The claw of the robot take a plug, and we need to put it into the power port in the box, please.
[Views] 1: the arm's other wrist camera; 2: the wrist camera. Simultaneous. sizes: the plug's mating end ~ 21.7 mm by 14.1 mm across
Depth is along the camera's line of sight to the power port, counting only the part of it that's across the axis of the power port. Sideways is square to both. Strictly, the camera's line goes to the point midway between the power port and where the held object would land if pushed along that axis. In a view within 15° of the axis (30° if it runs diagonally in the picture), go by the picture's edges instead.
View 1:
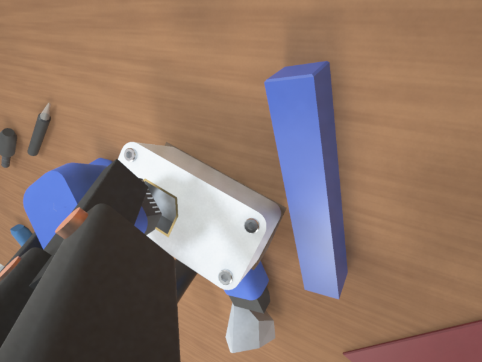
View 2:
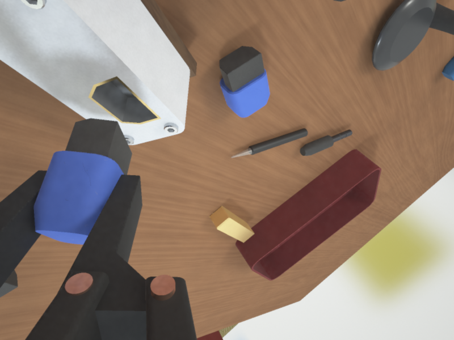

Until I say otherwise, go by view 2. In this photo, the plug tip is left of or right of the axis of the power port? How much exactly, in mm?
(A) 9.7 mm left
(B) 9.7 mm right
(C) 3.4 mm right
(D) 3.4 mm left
D
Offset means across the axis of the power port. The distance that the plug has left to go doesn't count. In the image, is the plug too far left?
Yes
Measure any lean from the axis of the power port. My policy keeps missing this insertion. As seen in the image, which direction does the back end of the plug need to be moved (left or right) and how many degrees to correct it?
Right, 2.4 degrees
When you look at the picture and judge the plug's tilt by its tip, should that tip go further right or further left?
The tip should go further left.
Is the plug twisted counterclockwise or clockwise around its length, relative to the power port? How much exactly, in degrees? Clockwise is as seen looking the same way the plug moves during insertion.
clockwise, 29.3°
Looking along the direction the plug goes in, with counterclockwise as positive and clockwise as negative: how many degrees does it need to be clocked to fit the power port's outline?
29.3°
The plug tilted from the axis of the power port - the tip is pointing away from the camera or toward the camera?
toward
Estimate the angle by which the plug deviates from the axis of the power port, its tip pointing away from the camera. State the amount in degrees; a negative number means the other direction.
-3.3
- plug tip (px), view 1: (138, 206)
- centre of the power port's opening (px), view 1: (153, 205)
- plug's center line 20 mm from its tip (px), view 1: (98, 210)
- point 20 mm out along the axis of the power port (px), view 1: (120, 212)
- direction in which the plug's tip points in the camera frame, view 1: [0.27, 0.02, 0.96]
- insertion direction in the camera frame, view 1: [0.30, -0.05, 0.95]
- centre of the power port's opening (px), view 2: (123, 105)
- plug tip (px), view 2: (105, 136)
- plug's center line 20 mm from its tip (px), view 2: (89, 190)
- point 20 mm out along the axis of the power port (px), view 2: (112, 151)
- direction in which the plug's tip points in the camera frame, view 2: [0.07, -0.91, 0.42]
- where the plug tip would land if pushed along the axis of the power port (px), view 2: (113, 103)
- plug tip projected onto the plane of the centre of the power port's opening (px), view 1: (159, 201)
